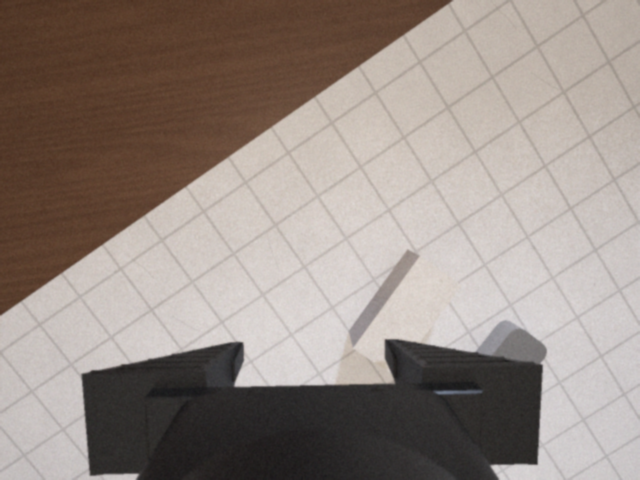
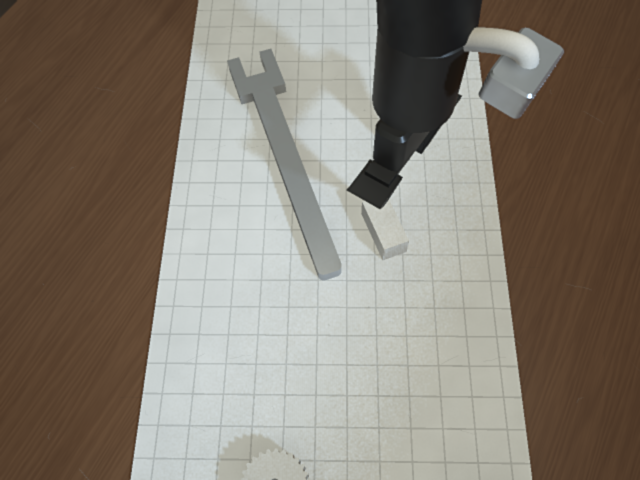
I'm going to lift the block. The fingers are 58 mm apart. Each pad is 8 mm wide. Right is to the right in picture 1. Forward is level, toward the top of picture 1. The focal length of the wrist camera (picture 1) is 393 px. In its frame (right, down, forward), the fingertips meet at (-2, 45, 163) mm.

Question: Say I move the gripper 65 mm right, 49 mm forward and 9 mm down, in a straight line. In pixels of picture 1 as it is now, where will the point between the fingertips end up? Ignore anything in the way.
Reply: (466, 229)

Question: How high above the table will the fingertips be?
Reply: 22 mm

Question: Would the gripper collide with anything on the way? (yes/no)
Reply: no
